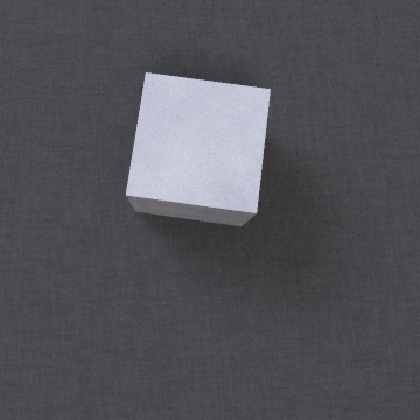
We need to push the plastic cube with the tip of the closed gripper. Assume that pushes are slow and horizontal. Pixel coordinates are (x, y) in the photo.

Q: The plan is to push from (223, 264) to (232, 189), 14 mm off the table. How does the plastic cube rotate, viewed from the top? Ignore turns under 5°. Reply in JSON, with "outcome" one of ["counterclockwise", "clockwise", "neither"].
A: {"outcome": "counterclockwise"}

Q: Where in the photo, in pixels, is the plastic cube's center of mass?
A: (197, 155)

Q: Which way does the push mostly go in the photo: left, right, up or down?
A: up
